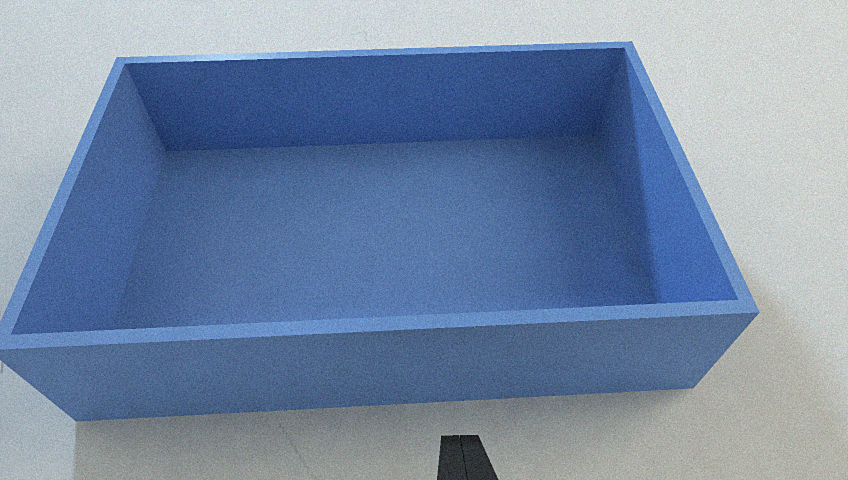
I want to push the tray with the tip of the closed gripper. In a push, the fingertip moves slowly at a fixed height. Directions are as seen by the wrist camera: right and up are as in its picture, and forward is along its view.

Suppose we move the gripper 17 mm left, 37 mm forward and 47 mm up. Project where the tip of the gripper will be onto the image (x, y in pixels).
[398, 268]

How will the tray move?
It slides along with almost no turn.

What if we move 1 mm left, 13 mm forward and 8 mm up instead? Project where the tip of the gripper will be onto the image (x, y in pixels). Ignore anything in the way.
[452, 417]
